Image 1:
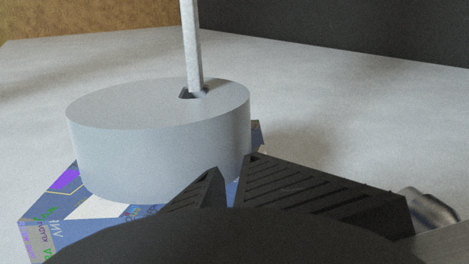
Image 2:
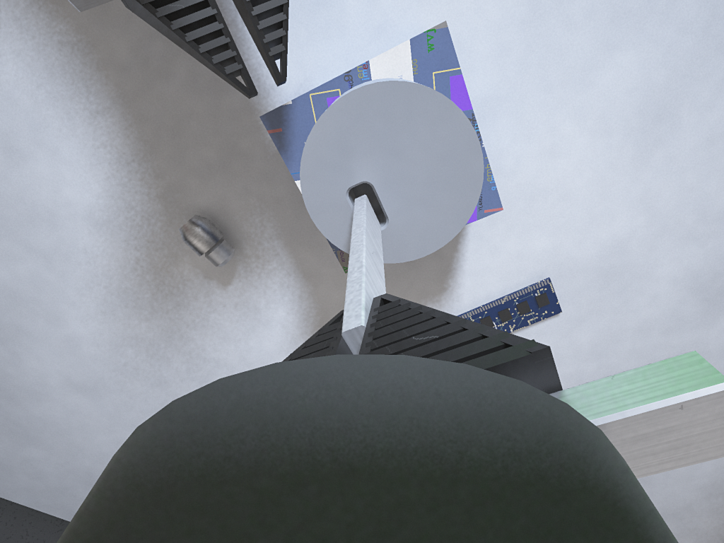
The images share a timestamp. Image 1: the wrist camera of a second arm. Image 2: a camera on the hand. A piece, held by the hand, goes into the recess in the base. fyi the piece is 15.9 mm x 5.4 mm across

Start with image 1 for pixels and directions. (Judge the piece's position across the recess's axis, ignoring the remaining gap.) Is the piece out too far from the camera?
Yes
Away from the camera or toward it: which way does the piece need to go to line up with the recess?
toward
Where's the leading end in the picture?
(196, 87)
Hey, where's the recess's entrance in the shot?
(194, 91)
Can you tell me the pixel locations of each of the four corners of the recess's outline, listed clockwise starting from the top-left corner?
(185, 85), (208, 84), (205, 97), (179, 98)
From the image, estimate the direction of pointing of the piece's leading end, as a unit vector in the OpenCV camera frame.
[0.05, 0.93, 0.37]
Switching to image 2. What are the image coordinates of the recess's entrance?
(367, 208)
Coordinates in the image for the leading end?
(367, 213)
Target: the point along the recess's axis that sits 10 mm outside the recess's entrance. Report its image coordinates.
(367, 216)
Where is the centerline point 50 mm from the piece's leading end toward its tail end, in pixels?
(367, 269)
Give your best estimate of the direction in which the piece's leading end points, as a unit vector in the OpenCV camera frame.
[0.00, -0.47, 0.88]
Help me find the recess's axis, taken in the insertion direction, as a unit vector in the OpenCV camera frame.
[0.00, -0.47, 0.88]
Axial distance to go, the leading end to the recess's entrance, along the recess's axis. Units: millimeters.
1.4 mm
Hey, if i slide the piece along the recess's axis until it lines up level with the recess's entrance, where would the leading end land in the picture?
(367, 212)
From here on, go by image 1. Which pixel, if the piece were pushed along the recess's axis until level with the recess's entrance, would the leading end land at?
(196, 90)
